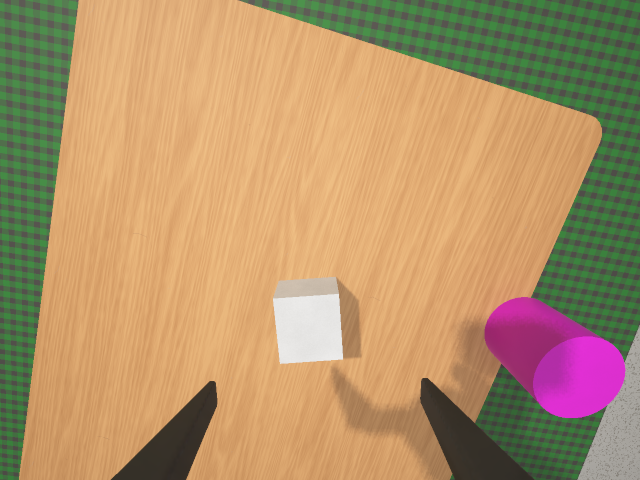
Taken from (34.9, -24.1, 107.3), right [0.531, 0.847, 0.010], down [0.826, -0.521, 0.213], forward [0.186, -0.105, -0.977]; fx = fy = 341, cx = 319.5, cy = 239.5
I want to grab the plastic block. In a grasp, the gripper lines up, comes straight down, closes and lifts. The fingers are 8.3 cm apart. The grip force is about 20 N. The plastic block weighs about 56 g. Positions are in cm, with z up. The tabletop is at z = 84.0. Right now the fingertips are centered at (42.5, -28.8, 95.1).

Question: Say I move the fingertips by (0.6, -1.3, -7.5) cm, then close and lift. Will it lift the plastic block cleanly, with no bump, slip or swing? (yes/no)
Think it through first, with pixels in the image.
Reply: Open fingertips: (239, 330) and (371, 329)
Their height above the table: 3.6 cm
Way in: clear.
Between the pads: nothing. They close 0.2 cm short of it.
Answer: no

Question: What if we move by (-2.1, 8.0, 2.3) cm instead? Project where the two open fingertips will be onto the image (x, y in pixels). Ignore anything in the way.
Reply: (367, 266) and (638, 263)

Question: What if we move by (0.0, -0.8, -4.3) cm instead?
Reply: (227, 347) and (382, 345)

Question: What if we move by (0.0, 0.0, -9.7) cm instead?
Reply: (257, 300) and (378, 298)

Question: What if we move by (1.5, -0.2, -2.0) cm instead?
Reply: (244, 390) and (419, 387)
